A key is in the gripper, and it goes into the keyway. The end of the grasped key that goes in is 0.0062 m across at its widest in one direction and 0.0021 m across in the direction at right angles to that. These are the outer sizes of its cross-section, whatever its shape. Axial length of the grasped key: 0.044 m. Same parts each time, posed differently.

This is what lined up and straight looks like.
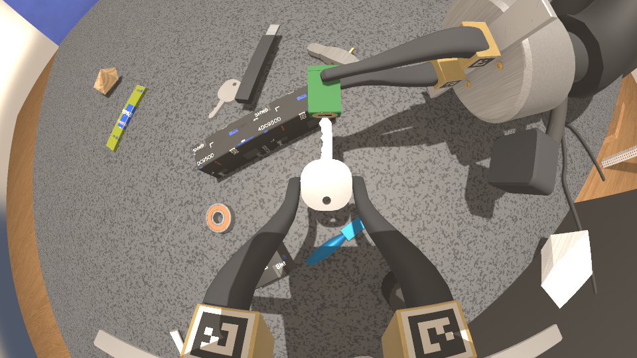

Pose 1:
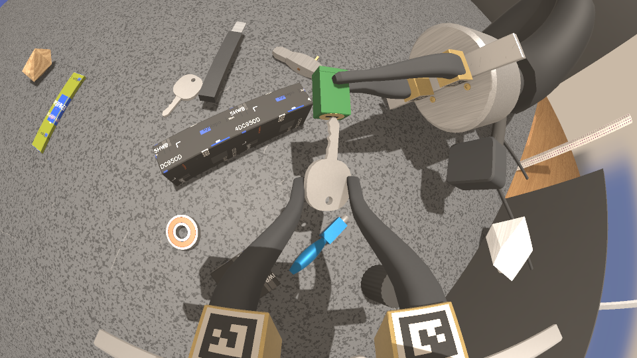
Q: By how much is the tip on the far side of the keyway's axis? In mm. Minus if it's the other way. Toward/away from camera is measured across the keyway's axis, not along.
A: -1.4
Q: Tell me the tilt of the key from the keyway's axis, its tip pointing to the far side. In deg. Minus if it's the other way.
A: -3
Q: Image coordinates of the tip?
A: (333, 117)
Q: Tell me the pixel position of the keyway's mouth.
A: (331, 116)
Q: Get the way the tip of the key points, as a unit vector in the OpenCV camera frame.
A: [0.07, -1.00, -0.05]

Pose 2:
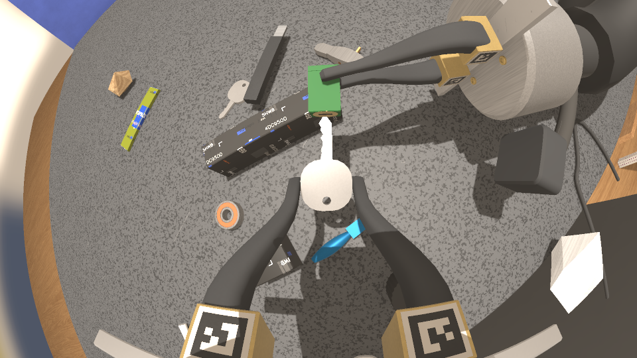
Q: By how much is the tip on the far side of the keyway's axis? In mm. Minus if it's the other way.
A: -2.7
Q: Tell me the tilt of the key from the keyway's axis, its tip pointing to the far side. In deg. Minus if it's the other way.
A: -2
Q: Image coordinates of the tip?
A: (324, 117)
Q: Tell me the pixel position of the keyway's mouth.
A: (325, 114)
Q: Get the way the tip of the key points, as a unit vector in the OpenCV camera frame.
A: [-0.02, -1.00, -0.06]

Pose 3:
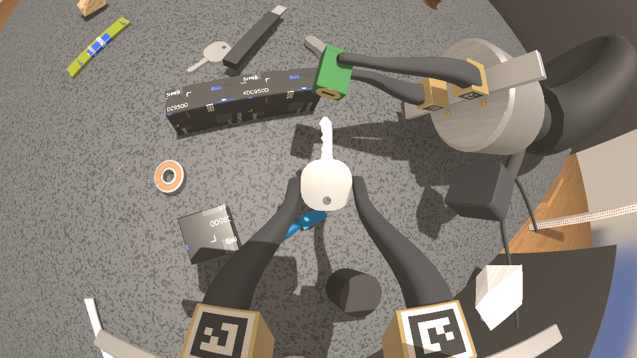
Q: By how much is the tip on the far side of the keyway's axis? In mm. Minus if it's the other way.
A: +1.1
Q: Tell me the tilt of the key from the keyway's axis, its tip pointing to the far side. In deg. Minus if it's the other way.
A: -4
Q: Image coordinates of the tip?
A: (324, 117)
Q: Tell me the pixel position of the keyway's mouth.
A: (328, 93)
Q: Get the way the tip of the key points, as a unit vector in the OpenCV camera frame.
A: [-0.02, -1.00, -0.04]

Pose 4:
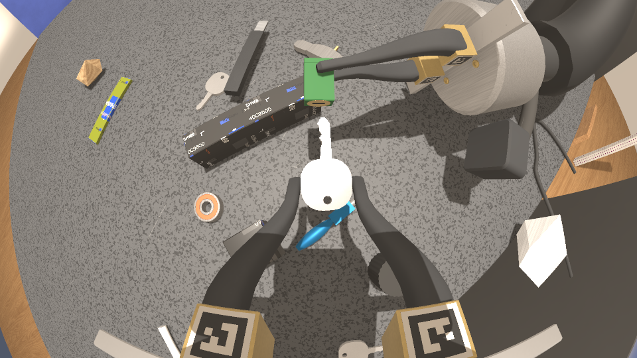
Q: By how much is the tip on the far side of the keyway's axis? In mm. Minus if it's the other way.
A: -7.1
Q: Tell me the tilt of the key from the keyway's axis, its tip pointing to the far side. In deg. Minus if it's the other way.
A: +3
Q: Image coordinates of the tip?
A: (322, 118)
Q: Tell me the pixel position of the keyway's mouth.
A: (318, 103)
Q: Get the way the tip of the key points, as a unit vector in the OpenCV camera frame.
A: [-0.05, -1.00, 0.01]

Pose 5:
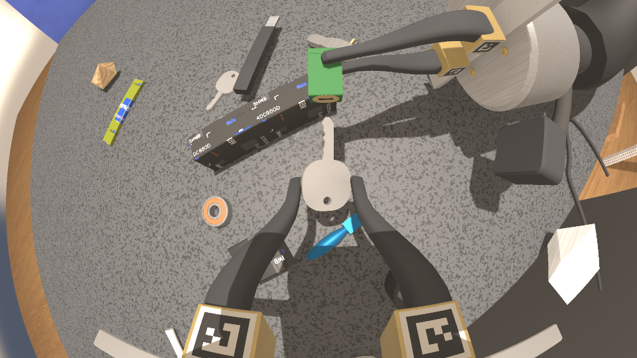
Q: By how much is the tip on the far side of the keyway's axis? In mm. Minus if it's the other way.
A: +5.2
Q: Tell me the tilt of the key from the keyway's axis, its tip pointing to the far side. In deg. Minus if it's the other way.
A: -2
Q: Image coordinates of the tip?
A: (326, 117)
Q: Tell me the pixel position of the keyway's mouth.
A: (325, 99)
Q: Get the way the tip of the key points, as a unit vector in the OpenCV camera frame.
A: [0.01, -1.00, -0.07]

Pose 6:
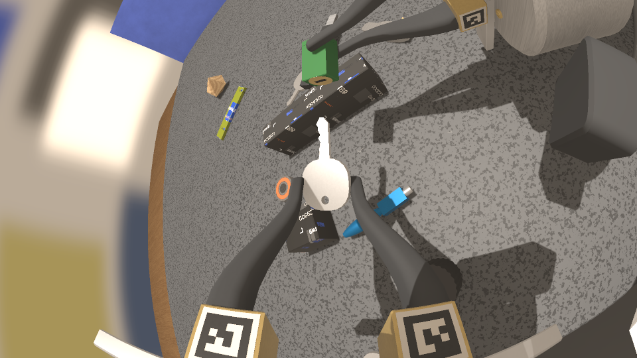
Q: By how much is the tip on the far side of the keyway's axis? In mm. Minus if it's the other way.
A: -2.1
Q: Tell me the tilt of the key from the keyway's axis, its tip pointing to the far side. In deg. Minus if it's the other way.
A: +3
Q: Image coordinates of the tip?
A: (322, 118)
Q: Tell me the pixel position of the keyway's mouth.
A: (320, 80)
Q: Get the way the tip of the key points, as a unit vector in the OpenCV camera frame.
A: [-0.05, -1.00, 0.01]

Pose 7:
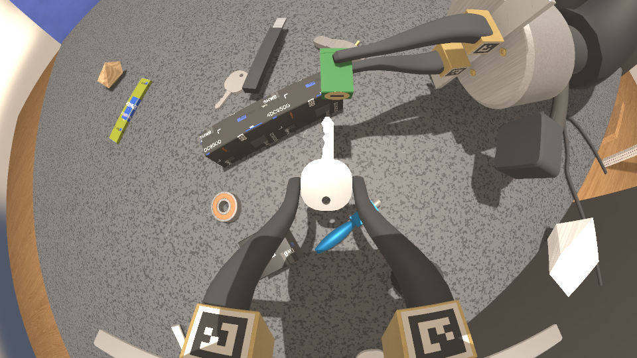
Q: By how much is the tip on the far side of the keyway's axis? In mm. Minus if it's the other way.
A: +0.2
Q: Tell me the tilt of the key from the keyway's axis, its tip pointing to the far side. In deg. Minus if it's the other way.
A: 0
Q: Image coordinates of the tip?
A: (327, 117)
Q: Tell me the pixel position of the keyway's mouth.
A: (336, 95)
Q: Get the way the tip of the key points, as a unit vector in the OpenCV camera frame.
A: [0.02, -1.00, -0.03]
